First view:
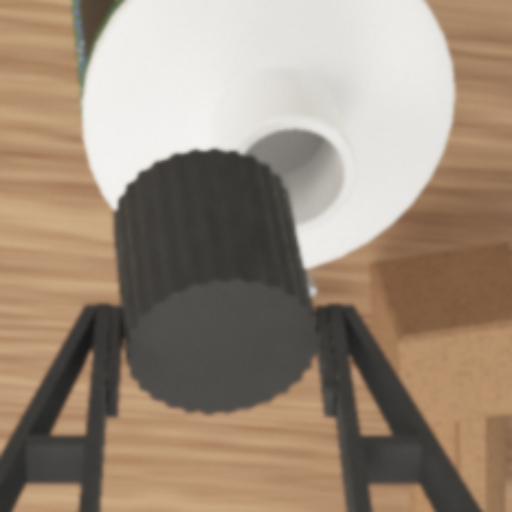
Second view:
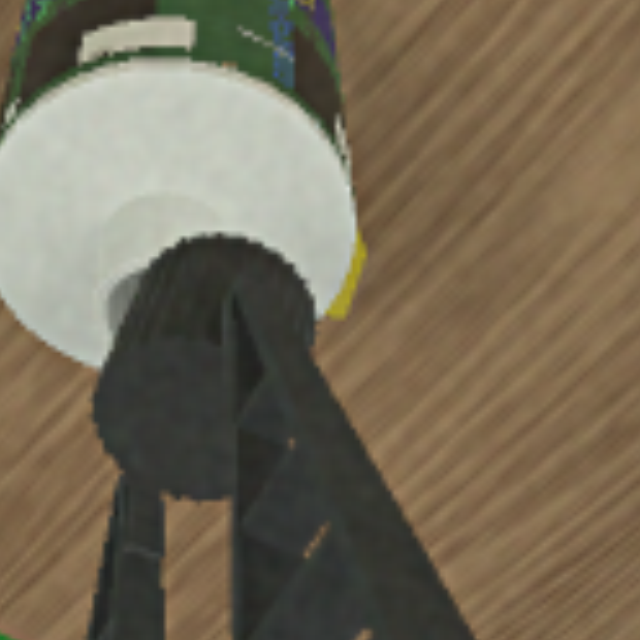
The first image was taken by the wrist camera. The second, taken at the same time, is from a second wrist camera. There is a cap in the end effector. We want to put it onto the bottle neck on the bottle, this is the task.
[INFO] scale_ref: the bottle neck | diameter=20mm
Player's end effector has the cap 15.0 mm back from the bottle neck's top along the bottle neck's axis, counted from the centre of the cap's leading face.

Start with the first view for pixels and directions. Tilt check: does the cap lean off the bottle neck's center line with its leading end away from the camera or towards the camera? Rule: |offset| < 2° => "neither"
Towards
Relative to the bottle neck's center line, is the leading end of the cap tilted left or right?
Right
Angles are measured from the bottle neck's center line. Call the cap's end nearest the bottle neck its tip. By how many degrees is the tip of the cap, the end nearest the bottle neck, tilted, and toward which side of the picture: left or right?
3° to the right
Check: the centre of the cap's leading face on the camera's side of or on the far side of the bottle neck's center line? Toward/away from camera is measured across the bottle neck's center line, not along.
Camera's side
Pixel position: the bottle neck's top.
[289, 178]
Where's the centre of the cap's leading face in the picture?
[201, 217]
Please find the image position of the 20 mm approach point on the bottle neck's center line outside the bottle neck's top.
[312, 249]
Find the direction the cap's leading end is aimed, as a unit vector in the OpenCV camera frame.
[-0.10, -0.71, 0.70]
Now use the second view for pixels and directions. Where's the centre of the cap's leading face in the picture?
[226, 313]
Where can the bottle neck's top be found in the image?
[161, 313]
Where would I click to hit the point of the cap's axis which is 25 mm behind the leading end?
[189, 421]
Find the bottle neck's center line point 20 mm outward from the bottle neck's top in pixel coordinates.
[156, 403]
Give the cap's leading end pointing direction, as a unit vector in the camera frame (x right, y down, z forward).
[0.21, -0.56, 0.80]
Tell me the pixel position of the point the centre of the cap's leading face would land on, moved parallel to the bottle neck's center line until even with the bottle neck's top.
[226, 247]
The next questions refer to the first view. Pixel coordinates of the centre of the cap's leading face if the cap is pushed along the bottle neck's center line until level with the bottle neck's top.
[190, 164]
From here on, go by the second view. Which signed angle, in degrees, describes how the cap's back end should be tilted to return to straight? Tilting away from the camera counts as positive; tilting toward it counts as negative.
+5°
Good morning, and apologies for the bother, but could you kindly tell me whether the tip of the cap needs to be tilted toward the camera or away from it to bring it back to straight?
Toward
